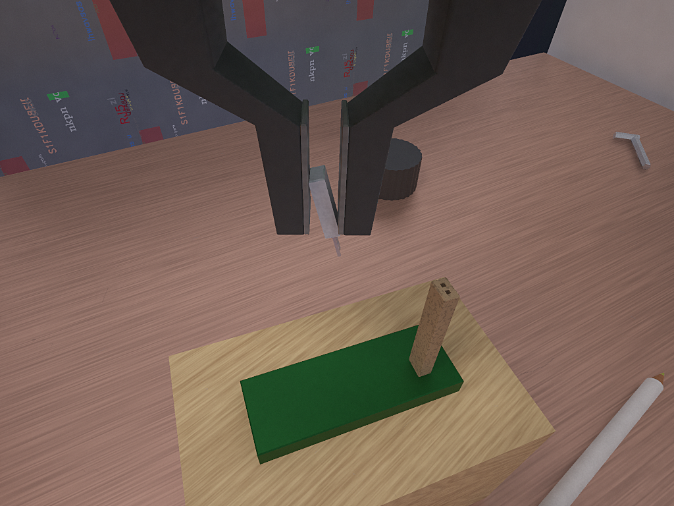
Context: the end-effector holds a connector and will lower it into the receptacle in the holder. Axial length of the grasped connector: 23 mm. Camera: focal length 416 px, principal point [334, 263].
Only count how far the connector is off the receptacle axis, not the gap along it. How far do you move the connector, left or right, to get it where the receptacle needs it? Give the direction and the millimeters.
28.6 mm right
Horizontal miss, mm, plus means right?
-28.6 mm
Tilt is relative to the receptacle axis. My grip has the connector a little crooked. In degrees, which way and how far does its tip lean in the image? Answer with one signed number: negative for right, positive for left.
-14°
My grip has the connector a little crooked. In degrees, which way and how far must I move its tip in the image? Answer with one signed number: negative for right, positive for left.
14°
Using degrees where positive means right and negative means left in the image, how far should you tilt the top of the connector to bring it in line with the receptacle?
14°
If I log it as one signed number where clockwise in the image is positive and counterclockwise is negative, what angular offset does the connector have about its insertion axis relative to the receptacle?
19°
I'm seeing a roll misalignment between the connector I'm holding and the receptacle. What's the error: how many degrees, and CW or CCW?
19° CW
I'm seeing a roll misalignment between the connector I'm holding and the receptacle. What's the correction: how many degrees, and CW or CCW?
19° CCW
